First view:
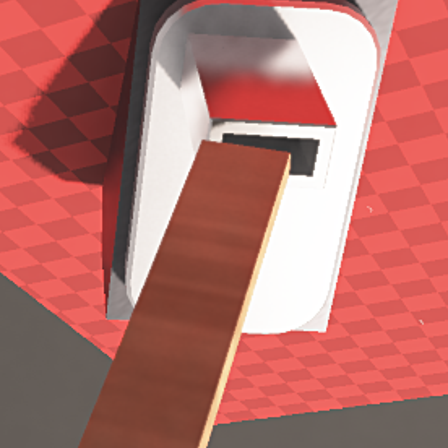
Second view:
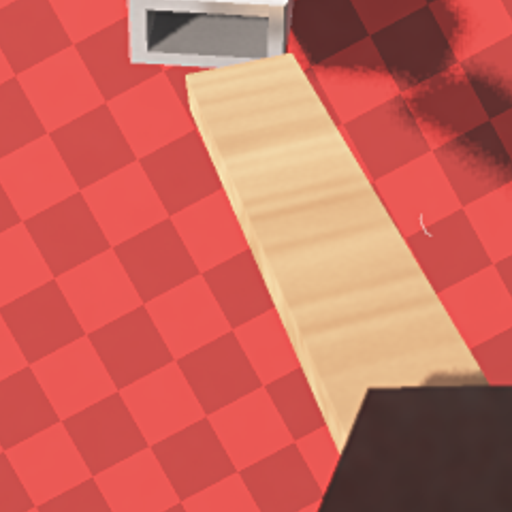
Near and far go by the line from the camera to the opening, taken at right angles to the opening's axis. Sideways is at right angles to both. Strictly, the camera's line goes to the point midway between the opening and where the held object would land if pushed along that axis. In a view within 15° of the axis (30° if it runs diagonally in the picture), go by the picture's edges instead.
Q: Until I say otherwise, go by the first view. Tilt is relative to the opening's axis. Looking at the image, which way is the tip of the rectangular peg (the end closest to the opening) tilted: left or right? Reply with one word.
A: right
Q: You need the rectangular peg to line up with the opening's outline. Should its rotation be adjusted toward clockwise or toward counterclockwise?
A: It should be adjusted toward clockwise.
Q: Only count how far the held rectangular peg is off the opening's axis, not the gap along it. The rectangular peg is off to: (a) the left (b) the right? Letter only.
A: a
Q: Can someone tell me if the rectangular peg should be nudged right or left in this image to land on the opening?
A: It should be nudged right.
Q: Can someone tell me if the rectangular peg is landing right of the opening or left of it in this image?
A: It's landing left of it.
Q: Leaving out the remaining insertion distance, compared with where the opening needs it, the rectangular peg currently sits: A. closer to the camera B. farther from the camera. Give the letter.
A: A
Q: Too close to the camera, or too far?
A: Too close.
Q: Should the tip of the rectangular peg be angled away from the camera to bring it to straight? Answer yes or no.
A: yes
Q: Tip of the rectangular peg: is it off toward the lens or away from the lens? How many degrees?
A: Toward the lens, 5°
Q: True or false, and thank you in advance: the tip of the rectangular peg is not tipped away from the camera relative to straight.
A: True
